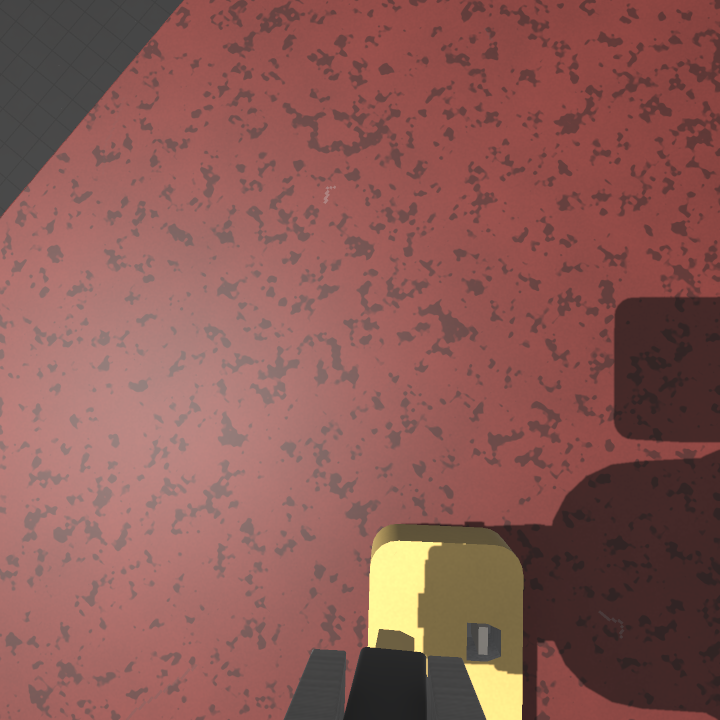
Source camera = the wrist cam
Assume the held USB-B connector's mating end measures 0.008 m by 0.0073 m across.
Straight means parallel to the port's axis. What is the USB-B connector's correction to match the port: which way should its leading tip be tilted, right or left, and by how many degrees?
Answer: Left, 4 degrees
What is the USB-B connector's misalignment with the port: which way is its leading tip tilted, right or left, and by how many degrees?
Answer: Right, 4 degrees
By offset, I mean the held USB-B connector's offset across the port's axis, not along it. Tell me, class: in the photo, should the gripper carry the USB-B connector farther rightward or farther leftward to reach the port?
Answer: It should carry it farther rightward.
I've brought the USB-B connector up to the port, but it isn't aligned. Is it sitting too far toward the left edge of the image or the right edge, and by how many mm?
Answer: The left edge, 19.2 mm
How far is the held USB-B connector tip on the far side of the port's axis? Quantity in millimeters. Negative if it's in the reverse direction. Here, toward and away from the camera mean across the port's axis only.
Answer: -11.2
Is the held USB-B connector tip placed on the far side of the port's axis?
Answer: No
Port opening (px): [483, 642]
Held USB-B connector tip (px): [396, 650]
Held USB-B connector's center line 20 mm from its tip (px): [389, 710]
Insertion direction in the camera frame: [0.05, 0.07, 1.00]
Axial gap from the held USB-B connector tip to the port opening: 18.8 mm
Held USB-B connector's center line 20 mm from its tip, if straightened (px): [398, 710]
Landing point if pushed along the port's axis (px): [394, 610]
